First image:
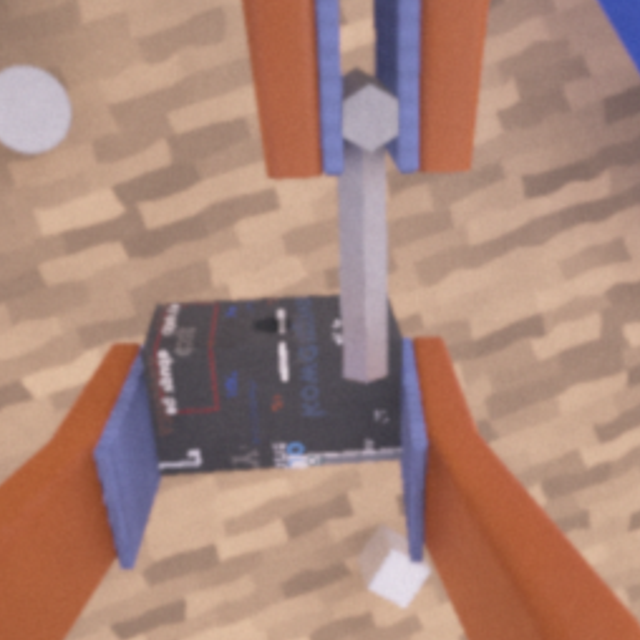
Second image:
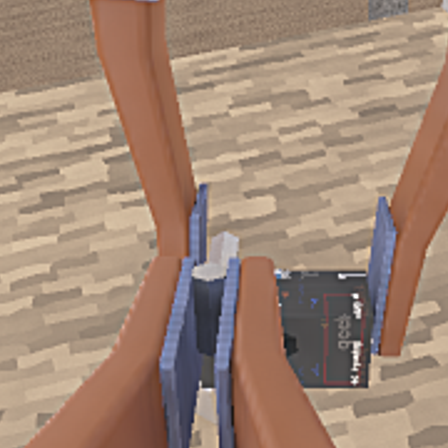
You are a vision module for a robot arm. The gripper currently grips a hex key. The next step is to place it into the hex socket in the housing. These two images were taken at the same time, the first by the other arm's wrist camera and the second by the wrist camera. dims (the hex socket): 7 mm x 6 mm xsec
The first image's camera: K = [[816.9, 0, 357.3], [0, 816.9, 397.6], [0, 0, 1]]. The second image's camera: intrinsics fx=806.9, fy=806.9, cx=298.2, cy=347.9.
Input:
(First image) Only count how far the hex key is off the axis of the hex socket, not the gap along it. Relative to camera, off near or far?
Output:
Near

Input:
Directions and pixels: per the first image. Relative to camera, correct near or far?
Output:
Far

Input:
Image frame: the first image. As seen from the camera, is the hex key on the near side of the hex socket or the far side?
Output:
near

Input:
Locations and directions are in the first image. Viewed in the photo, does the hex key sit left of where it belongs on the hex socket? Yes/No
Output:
No
